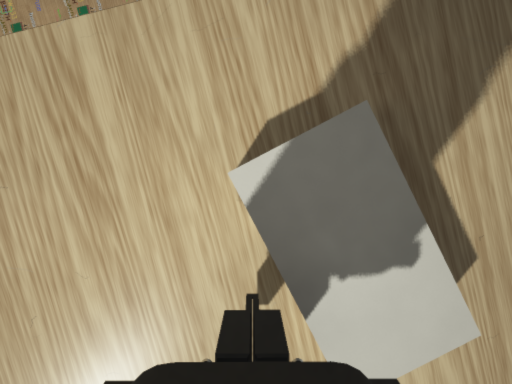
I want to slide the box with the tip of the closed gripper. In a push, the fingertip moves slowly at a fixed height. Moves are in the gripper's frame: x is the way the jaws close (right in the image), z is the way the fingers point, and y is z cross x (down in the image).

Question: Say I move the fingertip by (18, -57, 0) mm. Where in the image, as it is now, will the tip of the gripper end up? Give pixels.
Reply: (281, 220)

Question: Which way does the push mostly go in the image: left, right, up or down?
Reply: up

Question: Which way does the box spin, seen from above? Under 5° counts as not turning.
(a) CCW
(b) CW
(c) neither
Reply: b
